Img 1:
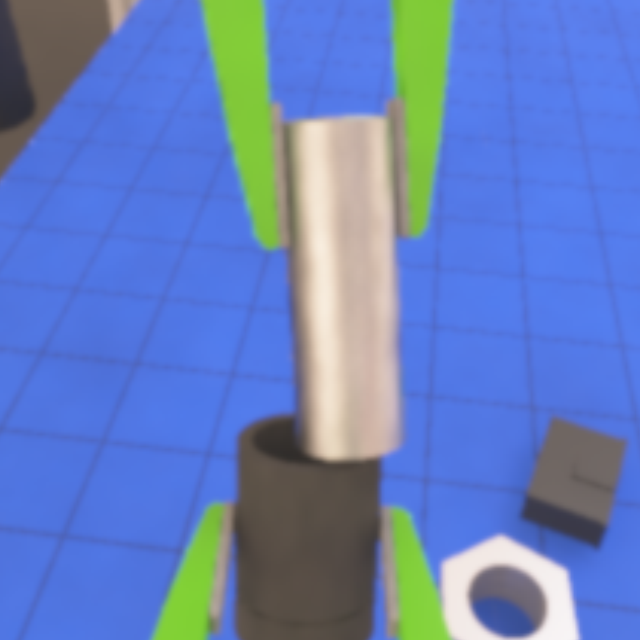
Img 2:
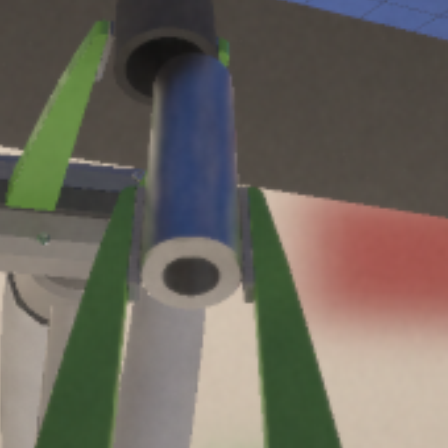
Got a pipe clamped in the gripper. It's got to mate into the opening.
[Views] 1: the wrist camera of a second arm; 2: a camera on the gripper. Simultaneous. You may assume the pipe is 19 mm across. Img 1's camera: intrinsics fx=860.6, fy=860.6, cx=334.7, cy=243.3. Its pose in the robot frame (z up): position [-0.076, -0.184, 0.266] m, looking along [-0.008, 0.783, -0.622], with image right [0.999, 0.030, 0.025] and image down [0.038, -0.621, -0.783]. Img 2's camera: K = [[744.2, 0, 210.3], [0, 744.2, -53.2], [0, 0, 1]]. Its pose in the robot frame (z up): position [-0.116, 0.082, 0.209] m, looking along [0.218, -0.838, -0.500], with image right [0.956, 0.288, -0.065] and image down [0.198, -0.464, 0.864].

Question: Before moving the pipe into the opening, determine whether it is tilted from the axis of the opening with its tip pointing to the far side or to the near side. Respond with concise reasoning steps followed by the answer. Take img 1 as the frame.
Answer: If it were straight, the pipe would be seen about 67° from end-on
It's seen about 71° from end-on
Its tail end leans 71 - 67 = 4° to the far side, so its tip points to the near side
Answer: near side

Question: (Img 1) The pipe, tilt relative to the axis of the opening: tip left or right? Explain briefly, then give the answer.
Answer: Tip at (351, 439)
50 mm back along its center line: (336, 150)
If it were straight, that would be at (363, 150)
The difference has a component of 27.3 px left
At about 6.06 px/mm, that's 27.3 / 6.06 = 4.5 mm
Its tail end leans asin(4.5 / 50) = 5° that way, so its tip points right
Answer: right

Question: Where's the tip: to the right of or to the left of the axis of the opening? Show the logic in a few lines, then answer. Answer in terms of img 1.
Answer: Tip at (351, 439), opening at (310, 439)
Gap along the axis ≈ 1.3 mm
Pushed straight in, it lands at (351, 446)
Its miss has a component of 41.4 px right
Scale that way ≈ 5.71 px/mm
Offset = 41.4 / 5.71 = 7.3 mm
Answer: right
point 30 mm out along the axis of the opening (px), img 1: (315, 273)
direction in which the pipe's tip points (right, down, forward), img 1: [0.05, 0.99, 0.11]
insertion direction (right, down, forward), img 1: [-0.04, 0.98, 0.19]
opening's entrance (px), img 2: (167, 69)
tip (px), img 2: (193, 84)
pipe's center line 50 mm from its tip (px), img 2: (191, 252)
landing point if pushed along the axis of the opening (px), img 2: (193, 81)

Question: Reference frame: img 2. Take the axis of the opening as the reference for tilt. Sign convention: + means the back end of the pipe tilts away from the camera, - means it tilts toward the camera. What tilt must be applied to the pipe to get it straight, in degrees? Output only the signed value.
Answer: +6

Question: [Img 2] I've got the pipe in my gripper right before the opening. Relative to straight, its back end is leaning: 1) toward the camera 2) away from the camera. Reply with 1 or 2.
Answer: 1
